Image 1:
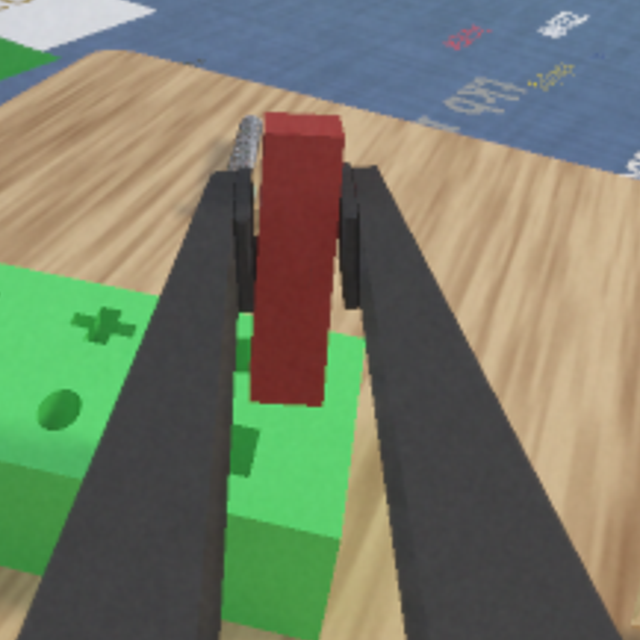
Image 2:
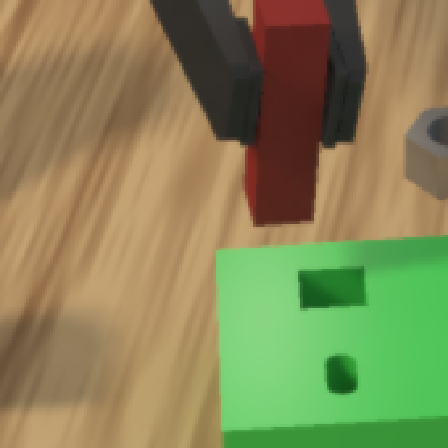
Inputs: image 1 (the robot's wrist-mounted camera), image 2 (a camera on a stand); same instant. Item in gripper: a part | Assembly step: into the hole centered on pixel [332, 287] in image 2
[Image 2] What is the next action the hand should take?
Swing the part's upper end 6° left and 6° away from the camera, pivoting on its bottom. Turn it 8° clockwise, as seen from its upper end. Shift the part 7 mm right and 3 mm toward the camera. Then guide it straight in.
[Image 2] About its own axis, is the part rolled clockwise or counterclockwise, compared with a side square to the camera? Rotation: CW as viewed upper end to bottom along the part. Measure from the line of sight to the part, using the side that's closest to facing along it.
Counterclockwise
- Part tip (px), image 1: (285, 386)
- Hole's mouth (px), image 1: (217, 444)
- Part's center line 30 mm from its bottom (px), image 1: (301, 151)
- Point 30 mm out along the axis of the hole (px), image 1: (247, 242)
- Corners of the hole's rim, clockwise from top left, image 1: (187, 413), (260, 429), (249, 478), (171, 460)
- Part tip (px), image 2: (278, 205)
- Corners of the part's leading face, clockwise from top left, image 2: (243, 188), (302, 184), (313, 222), (253, 226)
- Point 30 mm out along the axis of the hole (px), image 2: (326, 108)
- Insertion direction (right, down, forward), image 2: [0.06, 0.72, 0.69]
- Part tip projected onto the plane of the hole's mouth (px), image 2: (282, 280)
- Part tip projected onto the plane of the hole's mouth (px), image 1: (270, 471)
